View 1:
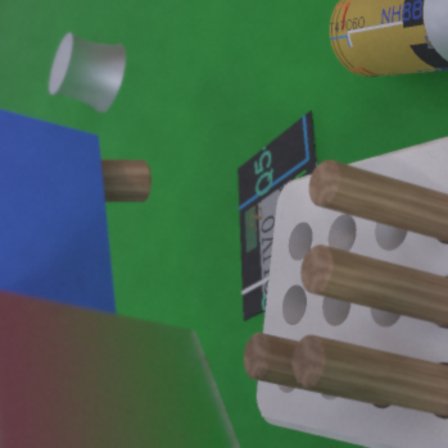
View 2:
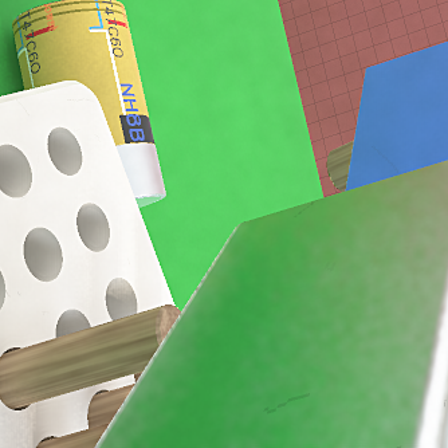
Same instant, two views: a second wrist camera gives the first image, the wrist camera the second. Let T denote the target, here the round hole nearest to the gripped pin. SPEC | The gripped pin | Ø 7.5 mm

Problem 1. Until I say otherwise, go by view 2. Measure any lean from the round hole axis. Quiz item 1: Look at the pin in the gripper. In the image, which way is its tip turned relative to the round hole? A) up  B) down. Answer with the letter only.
B
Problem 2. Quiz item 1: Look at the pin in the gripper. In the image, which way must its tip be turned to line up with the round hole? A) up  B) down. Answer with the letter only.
A
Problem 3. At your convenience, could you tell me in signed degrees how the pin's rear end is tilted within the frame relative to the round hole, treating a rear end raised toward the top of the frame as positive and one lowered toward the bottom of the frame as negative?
+6°
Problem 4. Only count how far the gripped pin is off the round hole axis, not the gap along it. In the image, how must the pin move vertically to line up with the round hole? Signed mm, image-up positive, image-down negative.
+3.8 mm
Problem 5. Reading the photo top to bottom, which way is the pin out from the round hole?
Toward the bottom
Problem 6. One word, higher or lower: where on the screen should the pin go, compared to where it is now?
higher
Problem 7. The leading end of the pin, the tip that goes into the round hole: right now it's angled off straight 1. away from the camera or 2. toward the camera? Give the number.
1
